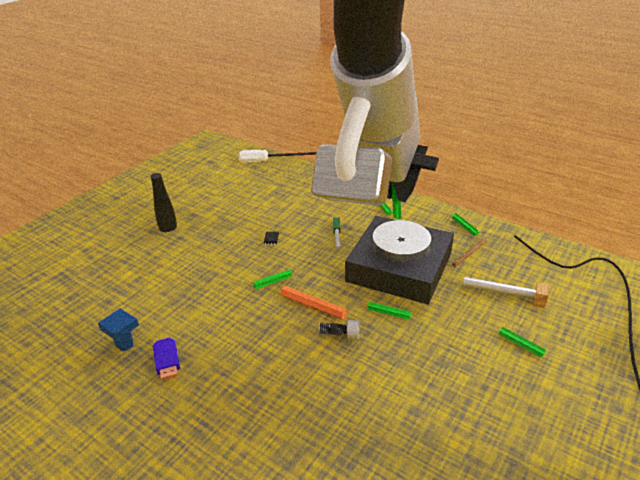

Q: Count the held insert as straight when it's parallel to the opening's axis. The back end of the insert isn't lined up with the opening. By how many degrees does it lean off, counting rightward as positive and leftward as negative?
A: -6°
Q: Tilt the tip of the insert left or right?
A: Left
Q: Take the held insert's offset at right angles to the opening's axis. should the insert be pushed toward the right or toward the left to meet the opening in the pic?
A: toward the right
